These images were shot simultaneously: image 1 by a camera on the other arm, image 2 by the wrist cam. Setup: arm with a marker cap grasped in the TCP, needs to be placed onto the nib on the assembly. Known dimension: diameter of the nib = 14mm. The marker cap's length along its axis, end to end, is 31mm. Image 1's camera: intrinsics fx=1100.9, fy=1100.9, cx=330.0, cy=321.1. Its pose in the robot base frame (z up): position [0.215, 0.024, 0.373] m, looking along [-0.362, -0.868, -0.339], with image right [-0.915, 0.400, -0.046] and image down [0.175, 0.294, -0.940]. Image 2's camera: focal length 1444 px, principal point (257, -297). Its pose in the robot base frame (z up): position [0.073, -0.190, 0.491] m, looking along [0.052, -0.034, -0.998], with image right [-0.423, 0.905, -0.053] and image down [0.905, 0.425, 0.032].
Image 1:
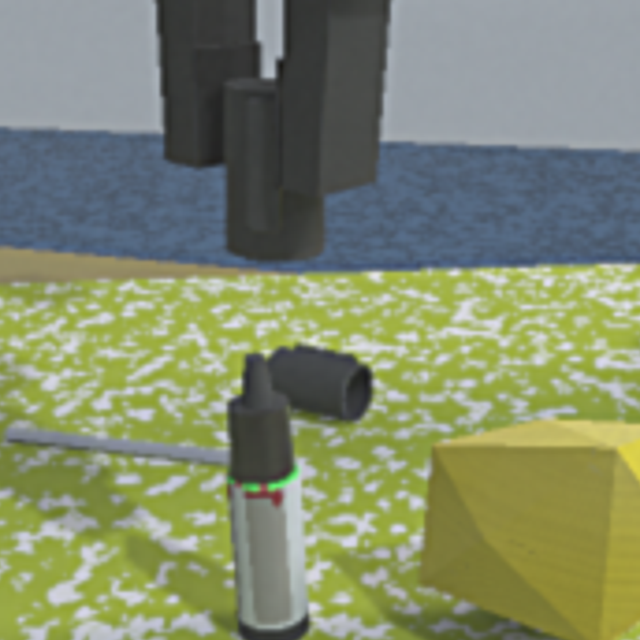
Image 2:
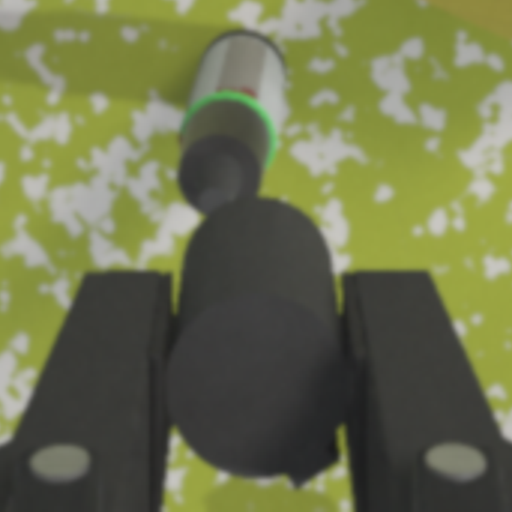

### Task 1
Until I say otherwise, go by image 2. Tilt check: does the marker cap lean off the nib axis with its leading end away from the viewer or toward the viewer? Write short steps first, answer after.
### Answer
If it were straight, the marker cap would be seen about 24° from end-on
It's seen about 21° from end-on
Its back end leans 24 - 21 = 3° toward the viewer, so its leading end points away from the viewer
Final answer: Away
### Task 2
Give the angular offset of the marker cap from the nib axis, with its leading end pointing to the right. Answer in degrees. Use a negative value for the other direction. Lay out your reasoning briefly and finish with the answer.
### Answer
Leading end at (257, 271)
30 mm back along its center line: (257, 382)
If it were straight, that would be at (241, 395)
The difference has a component of 13.4 px to the right
At about 9.77 px/mm, that's 13.4 / 9.77 = 1.4 mm
Its back end leans asin(1.4 / 30) = 3° that way, so its leading end points to the left
Final answer: -3
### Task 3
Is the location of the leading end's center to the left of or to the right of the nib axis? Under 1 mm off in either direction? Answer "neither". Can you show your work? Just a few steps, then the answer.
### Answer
Leading end at (257, 271), nib at (213, 203)
Gap along the axis ≈ 23.6 mm
Pushed straight on, it lands at (266, 199)
Its miss has a component of 51.5 px to the right
Scale that way ≈ 7.16 px/mm
Offset = 51.5 / 7.16 = 7.2 mm
Final answer: Right
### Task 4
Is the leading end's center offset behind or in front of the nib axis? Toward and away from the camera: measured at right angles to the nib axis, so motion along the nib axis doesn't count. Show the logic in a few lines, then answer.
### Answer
Image 2: leading end at (257, 271), nib at (213, 203)
Image 1: leading end at (275, 248), nib at (254, 356)
Let g be the gap along the axis, d the offset away from image 2's camera, and s the offset to the right in image 2
s ≈ 7.2 mm
In image 2 it looks 6.6 mm out along the axis: 0.37 g + 0.93 d - 0.04 s = 6.6
In image 1 it looks 20.1 mm out along the axis: 0.93 g - 0.2 d - 0.3 s = 20.1
Solving: g = 23.5 mm, d = -1.9 mm
Final answer: In front
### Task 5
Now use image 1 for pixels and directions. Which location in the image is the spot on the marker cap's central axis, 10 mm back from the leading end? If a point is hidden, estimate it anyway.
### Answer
(275, 197)
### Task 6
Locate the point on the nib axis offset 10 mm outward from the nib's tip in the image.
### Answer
(250, 309)
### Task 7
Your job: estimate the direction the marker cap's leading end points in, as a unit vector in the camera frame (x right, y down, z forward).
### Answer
[-0.02, 0.94, 0.34]
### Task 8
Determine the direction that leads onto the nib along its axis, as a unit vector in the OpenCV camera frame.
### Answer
[0.05, 0.94, 0.34]
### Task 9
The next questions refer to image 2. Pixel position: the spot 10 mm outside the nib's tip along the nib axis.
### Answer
(207, 231)
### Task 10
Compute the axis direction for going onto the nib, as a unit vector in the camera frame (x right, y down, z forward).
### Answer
[0.05, -0.03, 1.00]
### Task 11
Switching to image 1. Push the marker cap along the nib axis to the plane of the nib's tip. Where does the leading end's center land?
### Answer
(282, 363)
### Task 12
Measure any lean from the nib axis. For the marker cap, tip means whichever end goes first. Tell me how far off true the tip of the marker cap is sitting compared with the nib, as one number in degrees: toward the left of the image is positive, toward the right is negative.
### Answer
4°
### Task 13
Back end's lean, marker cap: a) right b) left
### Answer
a
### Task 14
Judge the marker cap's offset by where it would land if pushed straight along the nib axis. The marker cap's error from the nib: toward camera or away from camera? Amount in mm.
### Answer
Toward camera, 4.9 mm.
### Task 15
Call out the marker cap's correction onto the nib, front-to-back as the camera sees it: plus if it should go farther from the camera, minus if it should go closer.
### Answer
+4.9 mm
